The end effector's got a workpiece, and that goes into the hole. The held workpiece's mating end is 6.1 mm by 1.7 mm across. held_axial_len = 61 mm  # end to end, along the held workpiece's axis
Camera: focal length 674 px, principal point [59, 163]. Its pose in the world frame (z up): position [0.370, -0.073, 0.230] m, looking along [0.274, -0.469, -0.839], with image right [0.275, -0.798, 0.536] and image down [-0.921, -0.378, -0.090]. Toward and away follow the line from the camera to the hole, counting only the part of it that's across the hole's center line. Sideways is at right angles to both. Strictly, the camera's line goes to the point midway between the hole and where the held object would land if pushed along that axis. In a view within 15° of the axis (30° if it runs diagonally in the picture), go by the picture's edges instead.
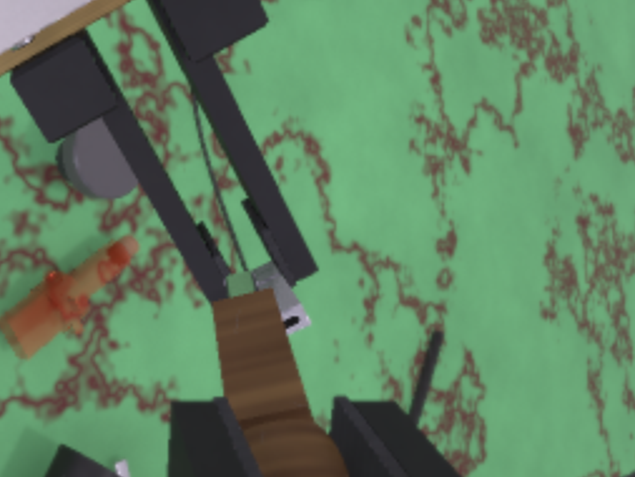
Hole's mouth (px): [285, 324]
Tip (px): [239, 276]
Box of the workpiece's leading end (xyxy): [224, 270, 254, 283]
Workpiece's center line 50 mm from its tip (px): [279, 457]
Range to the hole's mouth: 15.2 cm
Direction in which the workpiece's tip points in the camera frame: [0.14, -0.32, 0.94]
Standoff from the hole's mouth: 2.3 mm
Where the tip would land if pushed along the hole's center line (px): [236, 271]

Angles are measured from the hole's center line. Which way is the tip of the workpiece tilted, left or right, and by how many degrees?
Right, 7 degrees

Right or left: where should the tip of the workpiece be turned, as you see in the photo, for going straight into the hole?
left

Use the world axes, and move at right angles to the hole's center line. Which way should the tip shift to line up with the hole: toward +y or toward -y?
-y

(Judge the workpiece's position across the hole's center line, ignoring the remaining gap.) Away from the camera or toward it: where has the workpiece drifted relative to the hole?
Toward it

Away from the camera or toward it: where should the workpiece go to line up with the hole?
Away from it

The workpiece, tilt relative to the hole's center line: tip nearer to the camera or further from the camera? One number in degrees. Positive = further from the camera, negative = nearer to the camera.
0

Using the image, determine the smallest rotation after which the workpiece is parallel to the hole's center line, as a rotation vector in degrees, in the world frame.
[4, 6, 0]

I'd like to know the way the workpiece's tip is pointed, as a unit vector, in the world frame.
[0.59, -0.43, -0.68]

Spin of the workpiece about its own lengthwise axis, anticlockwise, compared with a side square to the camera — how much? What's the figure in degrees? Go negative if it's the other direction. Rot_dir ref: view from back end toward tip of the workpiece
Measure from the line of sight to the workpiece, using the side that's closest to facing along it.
5

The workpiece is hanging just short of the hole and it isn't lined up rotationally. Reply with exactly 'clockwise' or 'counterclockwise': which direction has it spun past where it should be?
clockwise

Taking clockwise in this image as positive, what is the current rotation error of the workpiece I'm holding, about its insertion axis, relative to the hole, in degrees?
+9°
